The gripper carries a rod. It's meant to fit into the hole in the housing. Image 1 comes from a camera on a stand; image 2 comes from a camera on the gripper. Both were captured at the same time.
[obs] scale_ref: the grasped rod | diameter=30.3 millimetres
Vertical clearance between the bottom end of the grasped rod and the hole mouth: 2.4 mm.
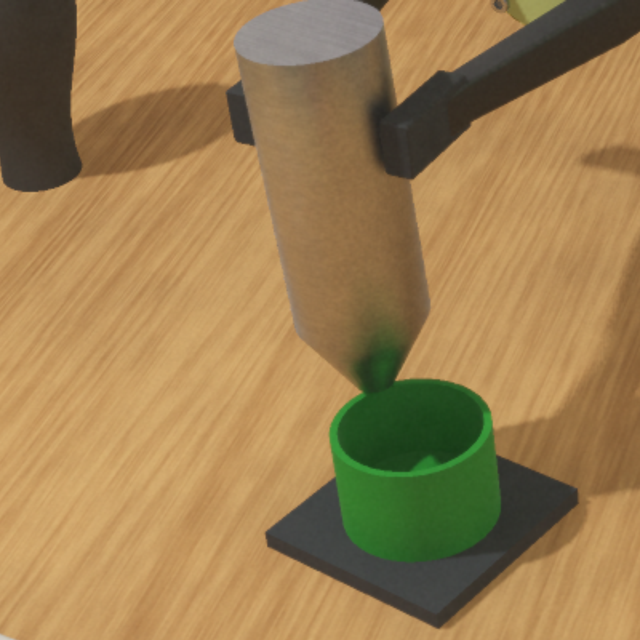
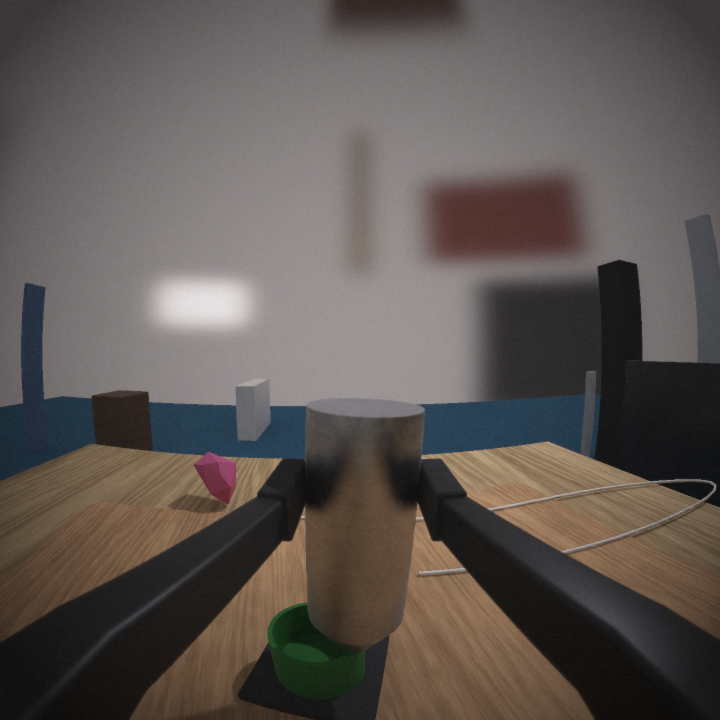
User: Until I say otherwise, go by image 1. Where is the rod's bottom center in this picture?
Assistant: [375, 381]
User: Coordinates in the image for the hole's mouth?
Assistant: [410, 426]
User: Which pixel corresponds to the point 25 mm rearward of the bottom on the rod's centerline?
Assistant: [357, 287]
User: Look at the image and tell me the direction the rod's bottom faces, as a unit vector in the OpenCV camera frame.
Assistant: [0.11, 0.80, 0.59]
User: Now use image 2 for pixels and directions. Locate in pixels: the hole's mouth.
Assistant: [316, 631]
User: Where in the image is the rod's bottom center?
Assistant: [354, 644]
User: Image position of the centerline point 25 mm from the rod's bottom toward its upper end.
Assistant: [356, 595]
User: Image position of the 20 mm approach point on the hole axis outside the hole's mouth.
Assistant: [312, 593]
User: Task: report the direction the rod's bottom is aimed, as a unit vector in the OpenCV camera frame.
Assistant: [-0.04, 1.00, 0.00]
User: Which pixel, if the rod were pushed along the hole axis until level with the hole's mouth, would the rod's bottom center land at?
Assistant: [354, 648]
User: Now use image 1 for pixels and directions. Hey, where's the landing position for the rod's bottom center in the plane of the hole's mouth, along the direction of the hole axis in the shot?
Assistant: [376, 390]
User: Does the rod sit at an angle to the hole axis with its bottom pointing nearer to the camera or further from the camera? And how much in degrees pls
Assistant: nearer, 1°
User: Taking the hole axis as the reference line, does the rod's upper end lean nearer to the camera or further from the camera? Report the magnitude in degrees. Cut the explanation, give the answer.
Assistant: further, 1°
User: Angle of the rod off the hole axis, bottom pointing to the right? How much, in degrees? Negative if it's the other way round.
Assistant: 2
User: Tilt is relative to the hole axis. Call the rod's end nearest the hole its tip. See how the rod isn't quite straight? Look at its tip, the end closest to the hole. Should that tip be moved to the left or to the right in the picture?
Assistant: Left
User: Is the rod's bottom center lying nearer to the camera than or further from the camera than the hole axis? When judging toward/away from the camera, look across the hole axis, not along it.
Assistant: further
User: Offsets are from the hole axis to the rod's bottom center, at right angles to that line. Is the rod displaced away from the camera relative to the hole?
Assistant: Yes
